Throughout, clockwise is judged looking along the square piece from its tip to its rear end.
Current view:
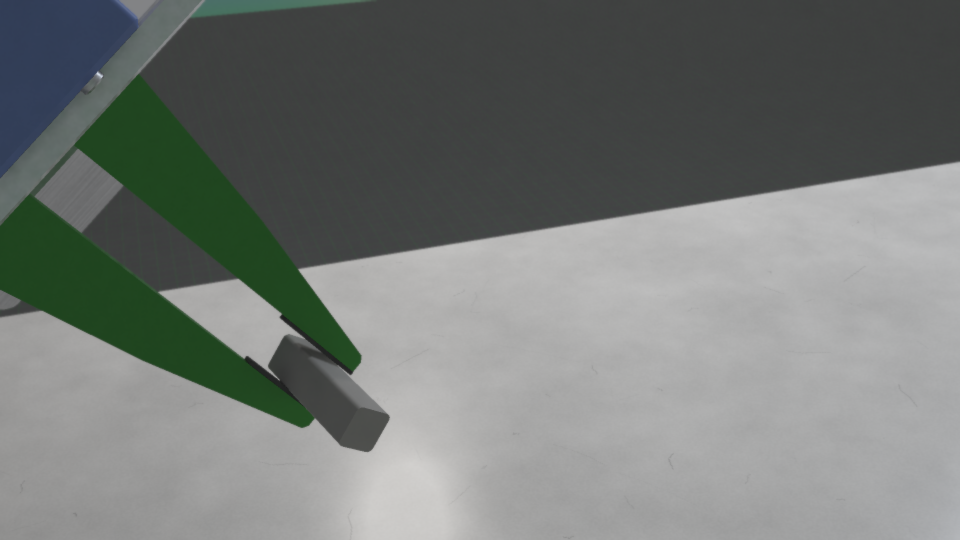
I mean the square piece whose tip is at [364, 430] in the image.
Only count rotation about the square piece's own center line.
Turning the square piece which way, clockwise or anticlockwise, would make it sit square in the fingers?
Clockwise

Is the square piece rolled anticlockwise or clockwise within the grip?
Anticlockwise
